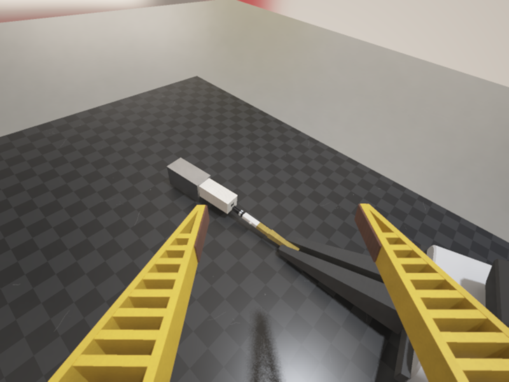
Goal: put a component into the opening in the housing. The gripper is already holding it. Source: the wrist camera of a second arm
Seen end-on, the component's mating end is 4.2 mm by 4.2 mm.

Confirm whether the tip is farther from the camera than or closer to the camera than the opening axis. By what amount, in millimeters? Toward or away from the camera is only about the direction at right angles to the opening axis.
Unclear from this view: somewhere between 5.0 mm closer and 7.0 mm farther. A closer look or another angle would help.

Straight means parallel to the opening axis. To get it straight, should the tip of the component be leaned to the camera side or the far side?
Lean it 5° to the far side.

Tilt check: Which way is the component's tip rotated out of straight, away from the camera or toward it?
The tip is rotated 5° toward the camera.

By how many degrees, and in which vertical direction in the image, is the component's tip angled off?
3° up
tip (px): (233, 207)
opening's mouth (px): (232, 204)
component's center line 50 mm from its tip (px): (271, 234)
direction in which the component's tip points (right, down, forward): [-0.80, -0.54, 0.26]
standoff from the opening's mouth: 1.5 mm
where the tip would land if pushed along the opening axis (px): (231, 206)
